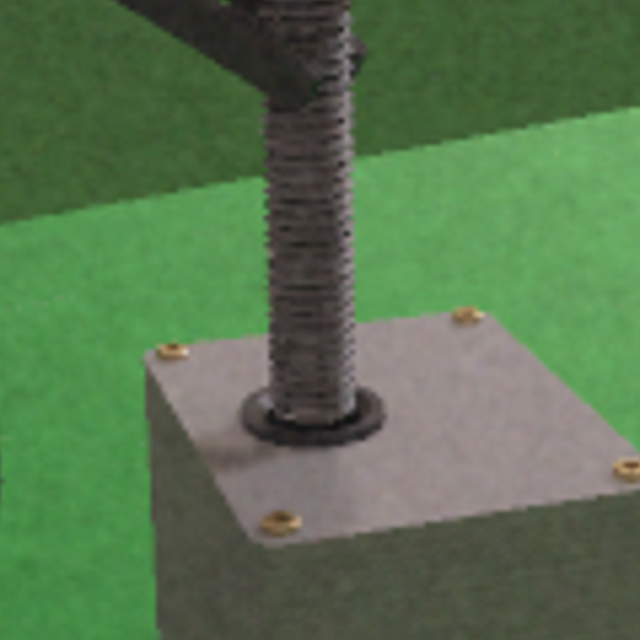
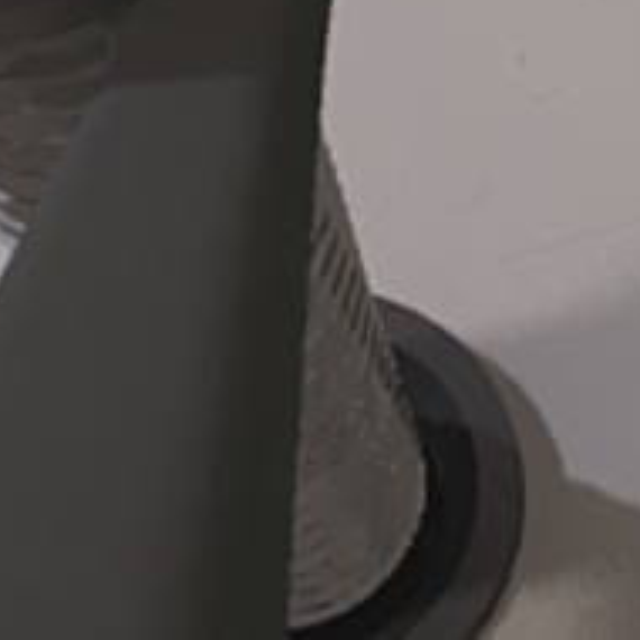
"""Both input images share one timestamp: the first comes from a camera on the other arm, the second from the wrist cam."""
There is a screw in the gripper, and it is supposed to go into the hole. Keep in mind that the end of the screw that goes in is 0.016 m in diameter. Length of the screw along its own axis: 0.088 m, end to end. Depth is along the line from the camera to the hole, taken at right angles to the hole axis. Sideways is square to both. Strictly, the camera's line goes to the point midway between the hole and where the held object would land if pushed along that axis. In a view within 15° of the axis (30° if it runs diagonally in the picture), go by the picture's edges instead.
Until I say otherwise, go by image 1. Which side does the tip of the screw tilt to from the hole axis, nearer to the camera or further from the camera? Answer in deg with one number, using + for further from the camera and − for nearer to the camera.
0.1
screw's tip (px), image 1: [312, 406]
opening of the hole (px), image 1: [313, 407]
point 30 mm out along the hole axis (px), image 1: [310, 250]
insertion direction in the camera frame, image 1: [0.00, 0.92, 0.38]
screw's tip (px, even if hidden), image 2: [289, 498]
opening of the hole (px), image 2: [288, 499]
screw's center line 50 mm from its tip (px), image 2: [99, 50]
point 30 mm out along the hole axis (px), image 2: [187, 261]
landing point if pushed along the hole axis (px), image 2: [290, 499]
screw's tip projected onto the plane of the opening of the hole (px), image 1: [312, 407]
